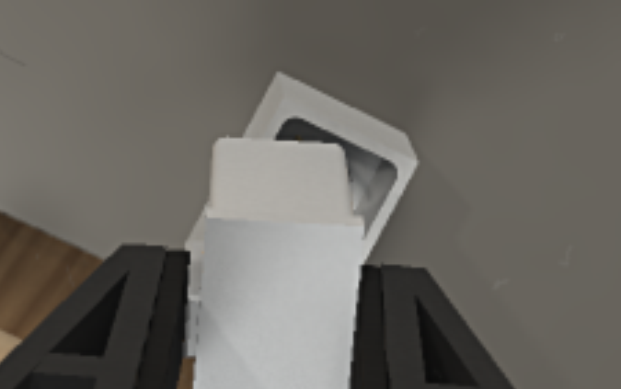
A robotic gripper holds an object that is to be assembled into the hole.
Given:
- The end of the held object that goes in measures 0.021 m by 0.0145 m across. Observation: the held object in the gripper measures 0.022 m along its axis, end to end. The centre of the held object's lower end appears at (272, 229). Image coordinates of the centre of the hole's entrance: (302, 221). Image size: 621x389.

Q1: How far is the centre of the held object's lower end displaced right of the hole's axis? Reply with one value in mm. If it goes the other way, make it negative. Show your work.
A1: Leading end at (272, 229), hole at (302, 221)
Gap along the axis ≈ 7.8 mm
Pushed straight in, it lands at (267, 201)
Its miss has a component of 30.4 px left
Scale that way ≈ 8.67 px/mm
Offset = 30.4 / 8.67 = 3.5 mm
=> -3.5

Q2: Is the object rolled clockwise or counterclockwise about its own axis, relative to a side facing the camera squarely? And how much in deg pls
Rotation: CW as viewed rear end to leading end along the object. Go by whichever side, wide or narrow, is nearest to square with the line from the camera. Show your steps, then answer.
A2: Across its leading end, its midline runs from (206, 225) to (337, 233)
Square to the camera, that would run from (206, 232) to (338, 226)
So it's rolled about 6° clockwise
=> 6° clockwise

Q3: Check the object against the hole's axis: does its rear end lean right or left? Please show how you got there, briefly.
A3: Leading end at (272, 229)
20 mm back along its center line: (275, 323)
If it were straight, that would be at (286, 314)
The difference has a component of 12.1 px left
At about 10.39 px/mm, that's 12.1 / 10.39 = 1.2 mm
Its rear end leans asin(1.2 / 20) = 3° that way, so its leading end points right
=> Left

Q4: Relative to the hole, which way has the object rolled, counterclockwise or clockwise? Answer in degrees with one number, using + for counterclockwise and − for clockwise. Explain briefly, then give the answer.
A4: Across its leading end, its midline runs from (206, 225) to (337, 233)
Matched to the hole, that would run from (214, 201) to (330, 257)
So it's rolled about 24° counterclockwise
=> +24

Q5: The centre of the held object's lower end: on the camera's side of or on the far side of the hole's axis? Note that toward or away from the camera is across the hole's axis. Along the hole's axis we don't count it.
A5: Camera's side
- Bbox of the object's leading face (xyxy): [199, 135, 346, 321]
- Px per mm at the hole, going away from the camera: 8.2
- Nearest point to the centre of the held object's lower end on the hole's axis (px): (308, 249)
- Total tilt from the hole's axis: 4°
